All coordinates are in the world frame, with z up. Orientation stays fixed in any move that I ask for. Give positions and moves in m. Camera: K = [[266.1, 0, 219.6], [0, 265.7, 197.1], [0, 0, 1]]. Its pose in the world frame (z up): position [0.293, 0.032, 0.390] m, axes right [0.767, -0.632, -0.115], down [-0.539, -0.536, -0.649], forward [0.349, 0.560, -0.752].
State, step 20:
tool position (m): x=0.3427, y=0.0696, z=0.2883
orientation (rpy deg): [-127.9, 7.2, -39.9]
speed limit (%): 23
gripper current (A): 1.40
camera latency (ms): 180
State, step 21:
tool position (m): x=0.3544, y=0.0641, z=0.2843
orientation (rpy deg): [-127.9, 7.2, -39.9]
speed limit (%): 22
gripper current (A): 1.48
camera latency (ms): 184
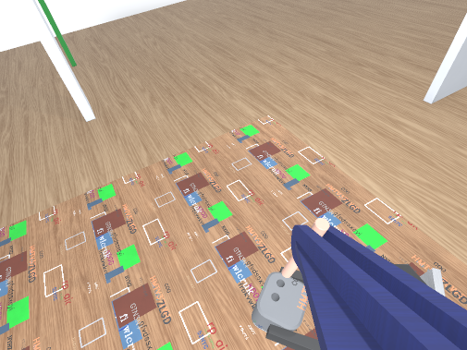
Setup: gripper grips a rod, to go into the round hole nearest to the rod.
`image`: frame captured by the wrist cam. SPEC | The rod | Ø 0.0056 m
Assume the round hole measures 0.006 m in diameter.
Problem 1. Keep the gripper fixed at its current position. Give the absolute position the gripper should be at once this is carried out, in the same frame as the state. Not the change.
x=0.3544, y=0.0641, z=0.2843
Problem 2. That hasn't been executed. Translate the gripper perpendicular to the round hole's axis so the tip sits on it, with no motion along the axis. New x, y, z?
x=0.3573, y=0.0632, z=0.2840
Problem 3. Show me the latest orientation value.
[-127.9, 7.2, -39.9]
